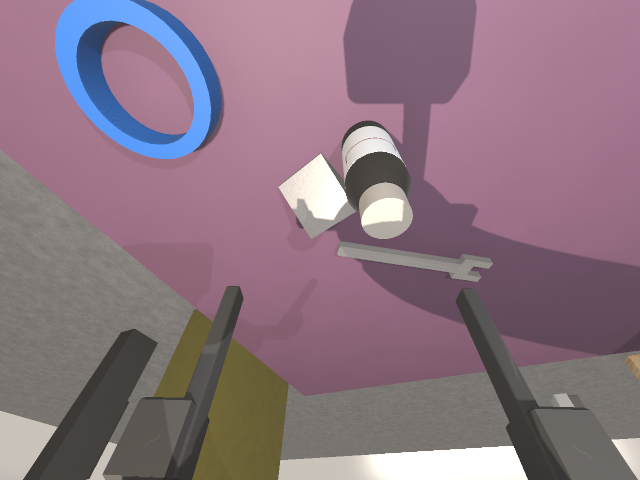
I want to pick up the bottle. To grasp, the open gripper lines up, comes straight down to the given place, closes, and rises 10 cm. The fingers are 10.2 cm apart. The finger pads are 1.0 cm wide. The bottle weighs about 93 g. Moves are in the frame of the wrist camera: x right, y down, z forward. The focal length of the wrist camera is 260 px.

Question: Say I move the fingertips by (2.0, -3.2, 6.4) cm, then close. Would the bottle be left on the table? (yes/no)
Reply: yes

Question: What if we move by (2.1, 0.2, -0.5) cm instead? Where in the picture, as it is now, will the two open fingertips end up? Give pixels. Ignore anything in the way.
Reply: (284, 296) and (508, 299)

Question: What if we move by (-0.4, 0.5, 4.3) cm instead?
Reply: (256, 285) and (414, 287)

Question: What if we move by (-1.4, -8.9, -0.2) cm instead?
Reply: (211, 104) and (429, 102)

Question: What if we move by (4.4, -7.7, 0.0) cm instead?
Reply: (333, 131) and (549, 130)

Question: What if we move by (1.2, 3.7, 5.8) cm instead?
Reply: (284, 326) and (430, 329)

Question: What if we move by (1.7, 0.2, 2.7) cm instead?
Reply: (285, 285) and (461, 287)

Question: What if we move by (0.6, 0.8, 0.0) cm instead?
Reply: (255, 307) and (470, 310)
